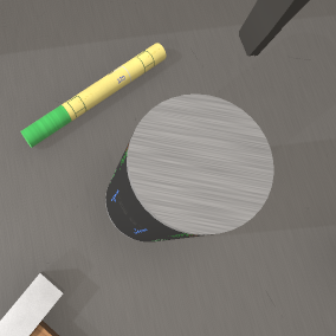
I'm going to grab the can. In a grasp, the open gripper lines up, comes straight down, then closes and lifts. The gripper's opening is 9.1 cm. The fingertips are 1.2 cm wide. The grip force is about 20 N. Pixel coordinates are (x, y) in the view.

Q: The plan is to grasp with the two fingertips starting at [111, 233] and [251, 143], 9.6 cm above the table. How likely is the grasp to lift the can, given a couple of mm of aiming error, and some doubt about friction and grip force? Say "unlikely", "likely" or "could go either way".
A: likely
